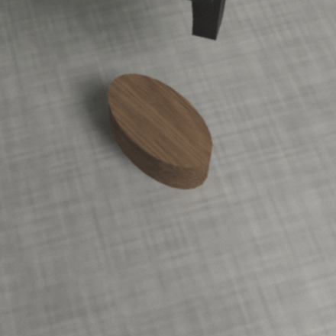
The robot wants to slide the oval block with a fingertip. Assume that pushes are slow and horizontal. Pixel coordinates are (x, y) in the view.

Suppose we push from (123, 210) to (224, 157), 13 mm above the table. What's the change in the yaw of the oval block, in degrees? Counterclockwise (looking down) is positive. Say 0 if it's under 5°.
42
